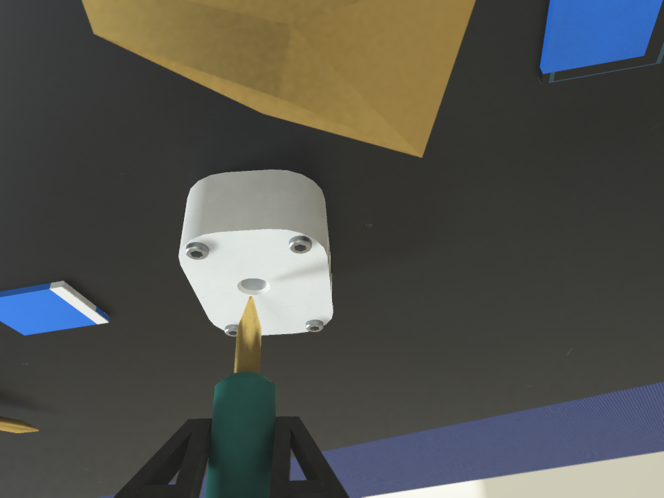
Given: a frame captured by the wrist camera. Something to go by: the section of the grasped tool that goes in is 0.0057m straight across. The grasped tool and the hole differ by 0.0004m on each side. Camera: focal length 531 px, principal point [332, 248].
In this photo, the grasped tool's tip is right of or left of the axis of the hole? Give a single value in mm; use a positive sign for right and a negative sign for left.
-1

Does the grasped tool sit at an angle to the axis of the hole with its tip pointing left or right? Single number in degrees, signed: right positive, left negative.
0

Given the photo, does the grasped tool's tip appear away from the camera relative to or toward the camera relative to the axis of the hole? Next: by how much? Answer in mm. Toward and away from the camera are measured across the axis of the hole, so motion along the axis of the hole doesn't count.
0 mm

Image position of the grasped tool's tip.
[251, 296]

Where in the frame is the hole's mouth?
[253, 286]

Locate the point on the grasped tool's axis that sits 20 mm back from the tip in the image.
[246, 376]

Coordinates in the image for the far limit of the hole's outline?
[253, 293]

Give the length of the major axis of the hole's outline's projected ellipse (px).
26

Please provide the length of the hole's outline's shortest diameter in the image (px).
13

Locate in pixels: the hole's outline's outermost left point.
[240, 286]

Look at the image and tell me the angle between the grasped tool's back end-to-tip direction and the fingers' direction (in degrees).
38

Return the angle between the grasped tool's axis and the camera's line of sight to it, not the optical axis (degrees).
61

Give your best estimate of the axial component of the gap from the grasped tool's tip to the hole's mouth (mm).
3

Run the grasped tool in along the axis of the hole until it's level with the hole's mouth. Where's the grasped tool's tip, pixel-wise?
[251, 286]

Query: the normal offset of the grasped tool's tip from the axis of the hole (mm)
1
